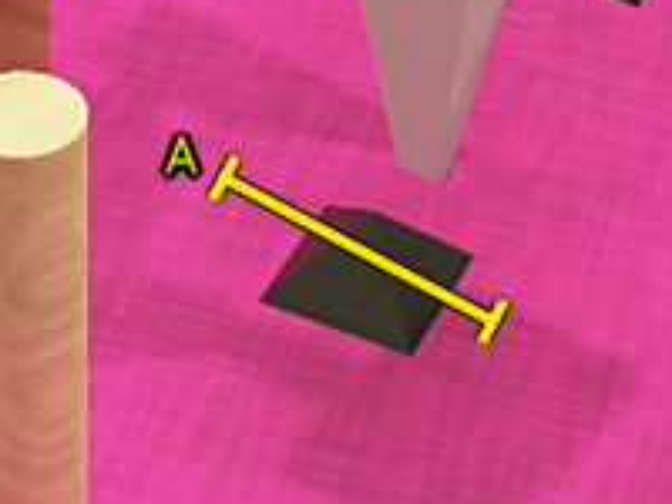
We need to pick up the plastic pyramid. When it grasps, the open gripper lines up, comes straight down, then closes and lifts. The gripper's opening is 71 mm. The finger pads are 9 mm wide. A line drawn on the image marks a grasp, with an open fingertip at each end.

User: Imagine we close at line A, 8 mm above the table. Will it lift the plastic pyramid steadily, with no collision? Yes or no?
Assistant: No
